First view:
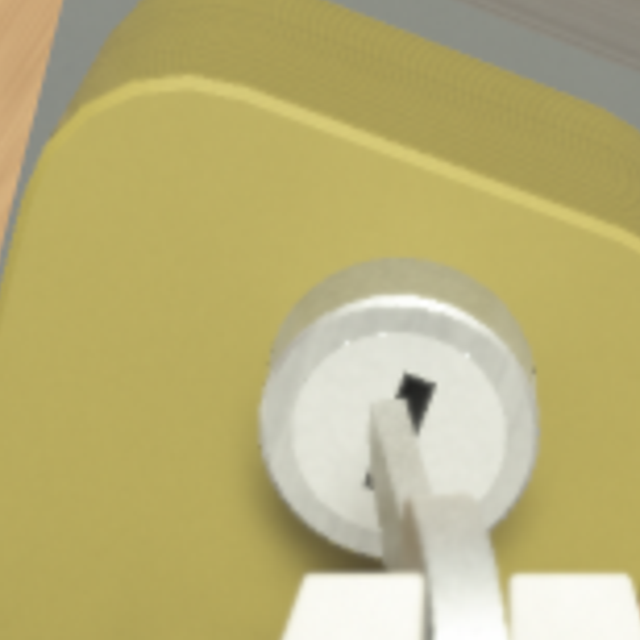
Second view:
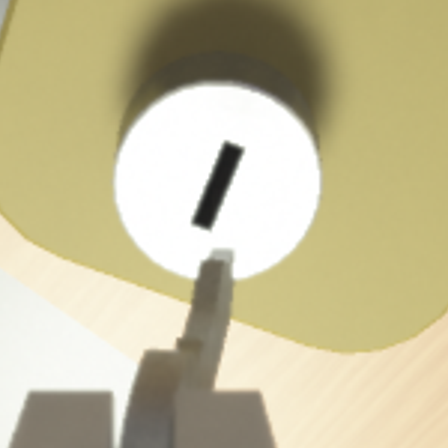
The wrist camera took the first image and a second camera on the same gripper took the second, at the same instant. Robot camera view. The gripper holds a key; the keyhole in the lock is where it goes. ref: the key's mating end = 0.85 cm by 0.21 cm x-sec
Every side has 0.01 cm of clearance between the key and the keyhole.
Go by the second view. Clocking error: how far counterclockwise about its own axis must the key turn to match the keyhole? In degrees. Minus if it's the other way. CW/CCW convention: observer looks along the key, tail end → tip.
-21
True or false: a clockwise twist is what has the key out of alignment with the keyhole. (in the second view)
False
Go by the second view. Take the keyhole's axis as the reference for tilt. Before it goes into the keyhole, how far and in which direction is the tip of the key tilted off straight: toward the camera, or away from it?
2° toward the camera
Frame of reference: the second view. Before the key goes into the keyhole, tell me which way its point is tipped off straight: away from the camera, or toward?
Toward
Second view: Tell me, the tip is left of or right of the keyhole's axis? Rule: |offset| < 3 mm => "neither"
neither
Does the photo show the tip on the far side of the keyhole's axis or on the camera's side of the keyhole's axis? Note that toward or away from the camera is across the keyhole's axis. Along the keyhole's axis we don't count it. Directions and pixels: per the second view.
far side
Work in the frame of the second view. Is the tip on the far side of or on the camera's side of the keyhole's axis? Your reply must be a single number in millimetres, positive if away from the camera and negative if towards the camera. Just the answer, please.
2.9
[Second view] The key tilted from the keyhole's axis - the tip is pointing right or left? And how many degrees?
right, 7 degrees
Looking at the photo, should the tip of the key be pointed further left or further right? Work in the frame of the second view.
It should be pointed further left.
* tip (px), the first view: (385, 448)
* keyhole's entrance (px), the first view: (399, 435)
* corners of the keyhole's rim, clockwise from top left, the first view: (404, 371), (437, 383), (394, 497), (362, 486)
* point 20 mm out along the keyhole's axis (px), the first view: (391, 565)
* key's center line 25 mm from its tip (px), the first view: (428, 611)
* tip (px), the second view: (223, 260)
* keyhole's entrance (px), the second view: (217, 186)
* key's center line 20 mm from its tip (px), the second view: (191, 379)
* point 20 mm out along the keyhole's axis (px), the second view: (216, 283)
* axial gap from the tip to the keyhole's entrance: 9.2 mm
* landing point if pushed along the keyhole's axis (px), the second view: (223, 217)
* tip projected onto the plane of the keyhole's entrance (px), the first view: (389, 394)
